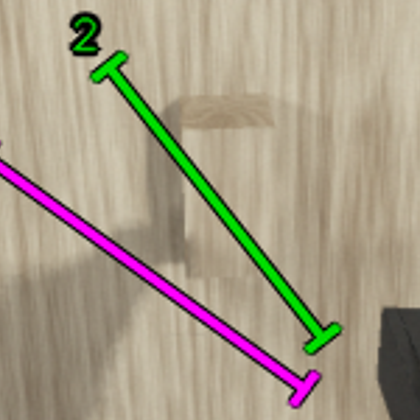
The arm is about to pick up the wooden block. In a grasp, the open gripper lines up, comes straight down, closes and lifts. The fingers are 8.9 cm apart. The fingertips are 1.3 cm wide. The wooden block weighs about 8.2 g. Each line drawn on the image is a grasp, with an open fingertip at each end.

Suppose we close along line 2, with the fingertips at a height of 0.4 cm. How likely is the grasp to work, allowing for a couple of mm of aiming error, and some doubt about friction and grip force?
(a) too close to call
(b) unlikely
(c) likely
c
